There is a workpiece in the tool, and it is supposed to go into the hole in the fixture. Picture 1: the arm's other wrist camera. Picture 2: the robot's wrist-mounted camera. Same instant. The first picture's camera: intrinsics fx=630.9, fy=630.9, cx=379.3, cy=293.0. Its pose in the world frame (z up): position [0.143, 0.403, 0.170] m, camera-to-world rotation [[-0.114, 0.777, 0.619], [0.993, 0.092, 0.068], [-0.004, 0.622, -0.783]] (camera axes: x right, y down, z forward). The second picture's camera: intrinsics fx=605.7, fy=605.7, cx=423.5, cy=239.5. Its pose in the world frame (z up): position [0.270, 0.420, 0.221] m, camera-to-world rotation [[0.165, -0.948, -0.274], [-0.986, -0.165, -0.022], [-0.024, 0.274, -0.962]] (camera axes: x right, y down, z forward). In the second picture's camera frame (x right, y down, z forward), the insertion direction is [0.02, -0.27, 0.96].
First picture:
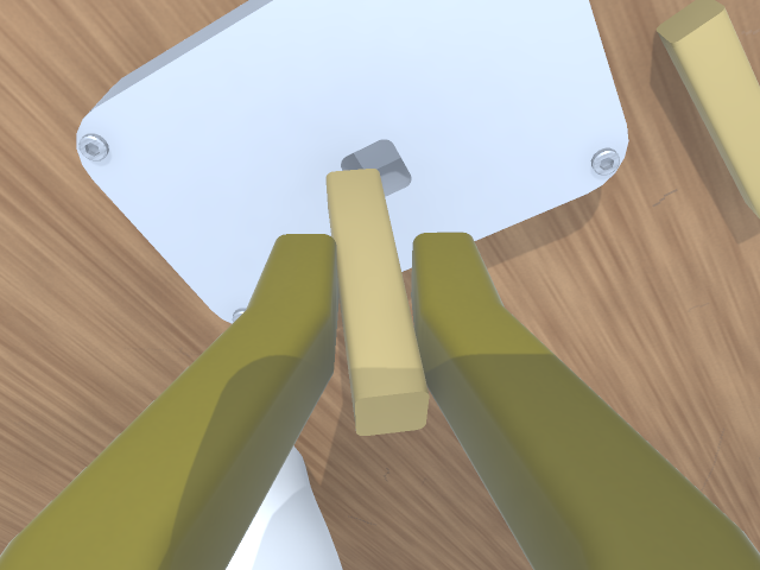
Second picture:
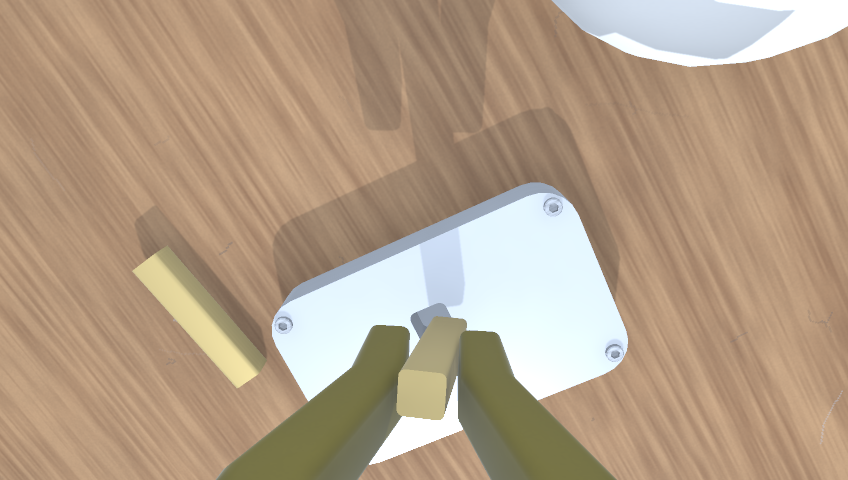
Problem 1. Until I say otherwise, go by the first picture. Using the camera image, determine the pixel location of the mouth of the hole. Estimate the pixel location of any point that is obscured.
(376, 172)
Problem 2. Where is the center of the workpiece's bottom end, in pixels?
(353, 191)
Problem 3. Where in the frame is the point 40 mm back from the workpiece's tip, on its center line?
(384, 370)
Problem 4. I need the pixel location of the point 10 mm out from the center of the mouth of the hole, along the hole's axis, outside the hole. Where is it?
(376, 198)
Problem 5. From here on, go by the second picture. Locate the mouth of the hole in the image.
(433, 324)
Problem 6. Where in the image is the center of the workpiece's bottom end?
(448, 334)
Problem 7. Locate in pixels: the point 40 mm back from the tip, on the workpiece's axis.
(426, 382)
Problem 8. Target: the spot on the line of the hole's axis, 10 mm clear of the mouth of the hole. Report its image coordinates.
(433, 339)
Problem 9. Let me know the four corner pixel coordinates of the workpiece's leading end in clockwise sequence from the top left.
(432, 315), (467, 319), (464, 353), (429, 349)
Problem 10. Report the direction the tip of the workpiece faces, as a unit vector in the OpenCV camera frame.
[0.15, -0.10, 0.98]
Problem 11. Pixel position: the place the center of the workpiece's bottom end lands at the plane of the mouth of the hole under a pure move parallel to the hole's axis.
(448, 324)
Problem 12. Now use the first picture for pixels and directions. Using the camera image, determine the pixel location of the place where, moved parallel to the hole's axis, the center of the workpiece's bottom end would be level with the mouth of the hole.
(354, 173)
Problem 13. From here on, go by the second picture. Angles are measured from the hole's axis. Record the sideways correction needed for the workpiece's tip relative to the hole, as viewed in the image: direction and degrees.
Left, 7°
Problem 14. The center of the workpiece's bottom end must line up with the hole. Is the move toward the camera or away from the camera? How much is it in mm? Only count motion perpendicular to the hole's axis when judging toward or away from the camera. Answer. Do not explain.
0 mm
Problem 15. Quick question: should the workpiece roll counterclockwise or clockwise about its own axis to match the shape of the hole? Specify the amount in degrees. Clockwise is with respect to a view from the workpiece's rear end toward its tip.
counterclockwise, 28°
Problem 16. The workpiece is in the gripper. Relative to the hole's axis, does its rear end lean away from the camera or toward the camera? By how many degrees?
toward, 10°
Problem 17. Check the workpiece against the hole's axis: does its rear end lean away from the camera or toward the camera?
toward
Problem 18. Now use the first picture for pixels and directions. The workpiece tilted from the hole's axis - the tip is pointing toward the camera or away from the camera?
toward
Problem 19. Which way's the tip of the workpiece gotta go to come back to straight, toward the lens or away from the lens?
Away
